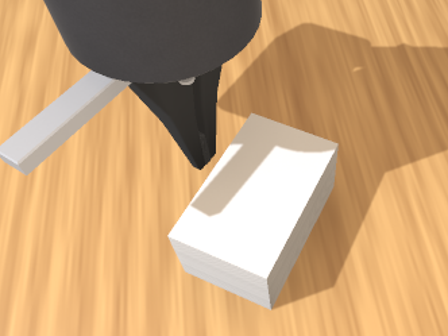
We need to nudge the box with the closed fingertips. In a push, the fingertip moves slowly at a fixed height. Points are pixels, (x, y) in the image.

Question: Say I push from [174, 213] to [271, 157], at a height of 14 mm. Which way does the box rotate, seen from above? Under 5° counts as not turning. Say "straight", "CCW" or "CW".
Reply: CW
